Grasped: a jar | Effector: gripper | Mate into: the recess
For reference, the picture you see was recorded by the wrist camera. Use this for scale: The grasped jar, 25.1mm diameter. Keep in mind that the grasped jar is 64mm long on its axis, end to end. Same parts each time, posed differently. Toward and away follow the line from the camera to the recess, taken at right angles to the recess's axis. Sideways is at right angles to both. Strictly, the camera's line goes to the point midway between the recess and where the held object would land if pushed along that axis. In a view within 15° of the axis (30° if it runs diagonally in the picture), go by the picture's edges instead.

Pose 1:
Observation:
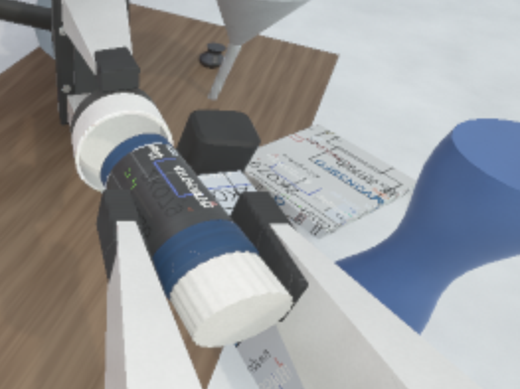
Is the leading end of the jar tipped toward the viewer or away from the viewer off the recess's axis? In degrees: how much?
13° toward

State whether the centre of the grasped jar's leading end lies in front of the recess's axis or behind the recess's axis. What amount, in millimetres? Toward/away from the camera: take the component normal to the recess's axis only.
5.3 mm in front

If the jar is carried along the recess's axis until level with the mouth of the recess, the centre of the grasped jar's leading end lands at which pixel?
(126, 141)

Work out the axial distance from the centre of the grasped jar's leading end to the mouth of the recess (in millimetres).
14.4

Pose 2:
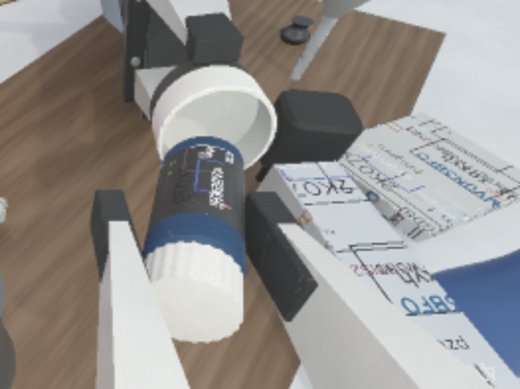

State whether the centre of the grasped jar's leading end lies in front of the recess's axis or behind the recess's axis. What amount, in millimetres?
6.0 mm behind

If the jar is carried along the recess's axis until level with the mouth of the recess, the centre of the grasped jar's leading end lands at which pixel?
(199, 159)

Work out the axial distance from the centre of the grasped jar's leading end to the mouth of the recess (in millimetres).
3.8

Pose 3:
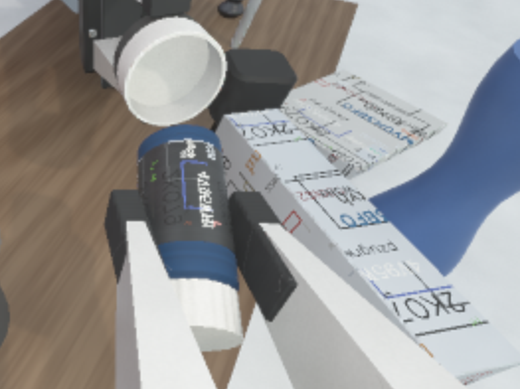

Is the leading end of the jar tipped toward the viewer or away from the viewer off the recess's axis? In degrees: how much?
11° toward

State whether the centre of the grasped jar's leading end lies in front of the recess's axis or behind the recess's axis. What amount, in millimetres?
3.8 mm behind

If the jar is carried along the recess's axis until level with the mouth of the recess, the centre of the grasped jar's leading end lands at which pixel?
(155, 104)

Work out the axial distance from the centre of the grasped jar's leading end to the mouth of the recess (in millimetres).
31.0

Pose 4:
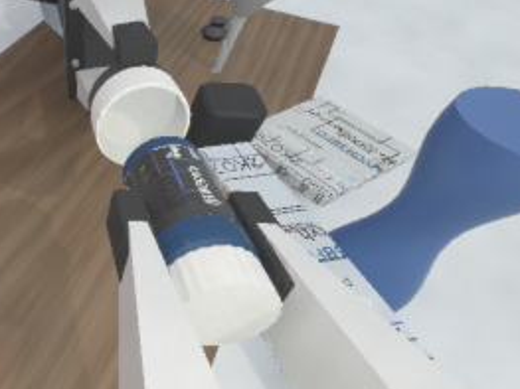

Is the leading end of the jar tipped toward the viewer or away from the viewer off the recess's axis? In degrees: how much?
0°

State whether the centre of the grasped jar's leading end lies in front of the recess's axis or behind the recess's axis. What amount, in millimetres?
0.0 mm

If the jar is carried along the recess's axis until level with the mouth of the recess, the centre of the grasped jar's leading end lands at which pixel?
(142, 127)

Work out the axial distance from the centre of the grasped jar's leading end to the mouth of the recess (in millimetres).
26.4

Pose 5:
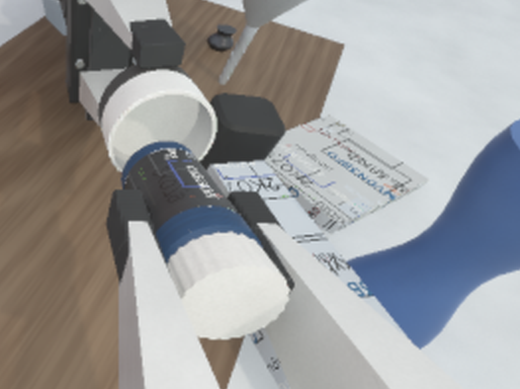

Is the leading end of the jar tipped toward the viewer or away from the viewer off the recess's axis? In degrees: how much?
5° away

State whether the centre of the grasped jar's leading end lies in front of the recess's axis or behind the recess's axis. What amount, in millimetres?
7.5 mm behind

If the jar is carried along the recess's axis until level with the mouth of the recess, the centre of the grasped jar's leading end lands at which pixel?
(152, 162)

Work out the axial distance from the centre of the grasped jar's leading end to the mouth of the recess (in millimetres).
5.7

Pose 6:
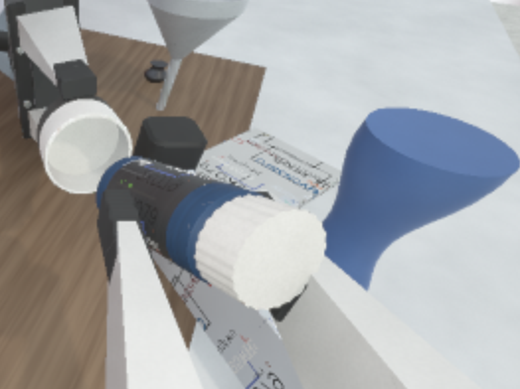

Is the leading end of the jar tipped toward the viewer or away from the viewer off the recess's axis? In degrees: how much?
7° away

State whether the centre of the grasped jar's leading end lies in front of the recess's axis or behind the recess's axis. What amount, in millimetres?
4.5 mm behind

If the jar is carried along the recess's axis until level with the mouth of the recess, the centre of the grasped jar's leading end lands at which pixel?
(106, 157)

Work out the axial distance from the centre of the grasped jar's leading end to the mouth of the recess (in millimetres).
26.8

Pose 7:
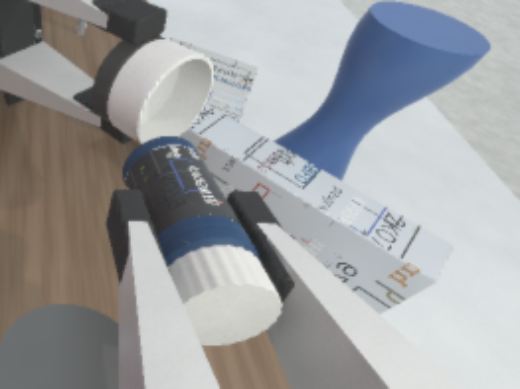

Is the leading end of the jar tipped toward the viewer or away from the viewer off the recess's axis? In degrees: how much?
28° away

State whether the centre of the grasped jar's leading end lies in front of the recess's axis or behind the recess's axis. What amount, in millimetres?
9.3 mm in front

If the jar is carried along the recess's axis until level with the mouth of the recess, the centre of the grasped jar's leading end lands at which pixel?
(130, 145)

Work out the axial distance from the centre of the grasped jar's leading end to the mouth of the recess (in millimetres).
14.2

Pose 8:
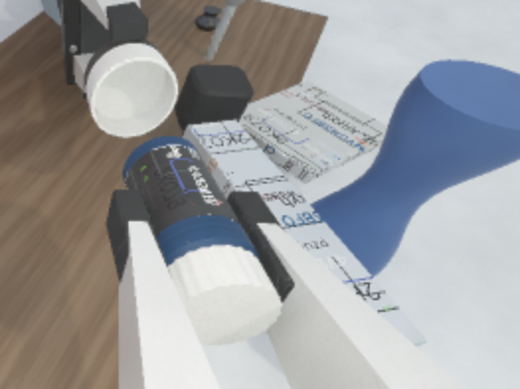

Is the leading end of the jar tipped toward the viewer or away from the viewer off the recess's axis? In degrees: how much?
0°

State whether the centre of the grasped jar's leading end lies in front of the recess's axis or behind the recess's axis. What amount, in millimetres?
1.8 mm behind

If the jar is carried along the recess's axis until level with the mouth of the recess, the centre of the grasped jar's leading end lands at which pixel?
(132, 105)

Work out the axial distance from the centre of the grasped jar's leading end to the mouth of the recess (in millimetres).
46.3
